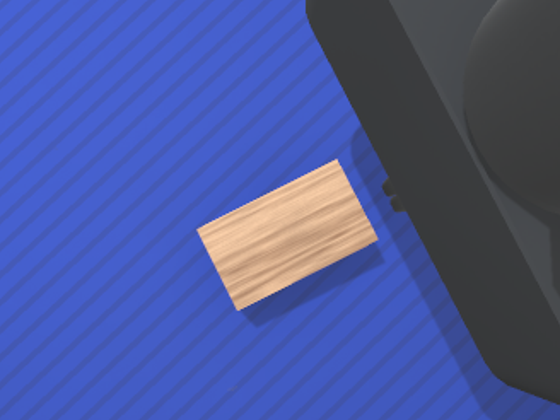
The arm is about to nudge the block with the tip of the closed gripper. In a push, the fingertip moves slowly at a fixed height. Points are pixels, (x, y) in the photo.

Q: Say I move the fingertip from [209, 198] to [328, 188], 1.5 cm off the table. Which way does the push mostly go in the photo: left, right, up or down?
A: right

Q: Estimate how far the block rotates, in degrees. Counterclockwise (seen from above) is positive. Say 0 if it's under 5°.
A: -13
